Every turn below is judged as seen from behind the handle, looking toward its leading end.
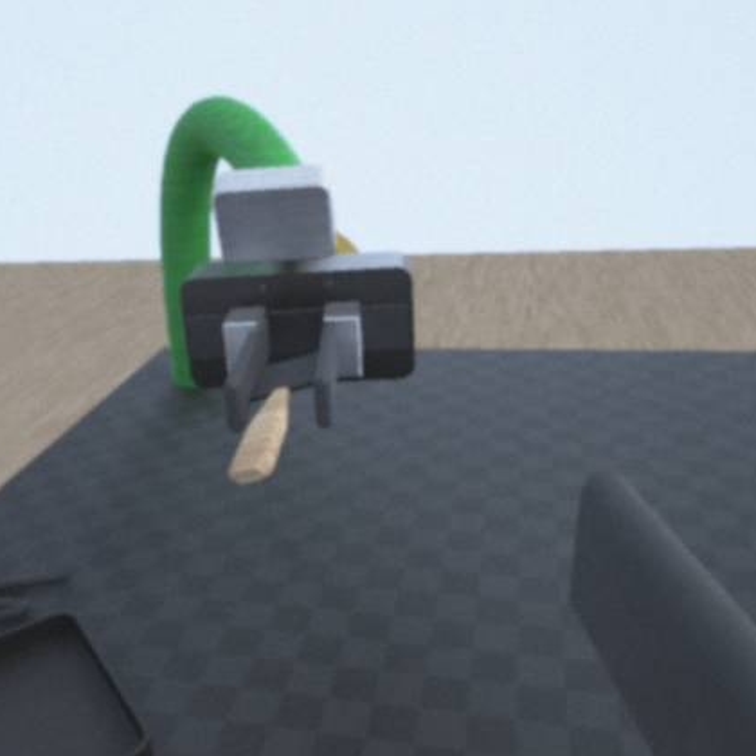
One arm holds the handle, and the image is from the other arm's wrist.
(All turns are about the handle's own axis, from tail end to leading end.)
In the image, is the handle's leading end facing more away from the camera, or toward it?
toward
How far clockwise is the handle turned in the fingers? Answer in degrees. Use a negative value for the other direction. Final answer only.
13
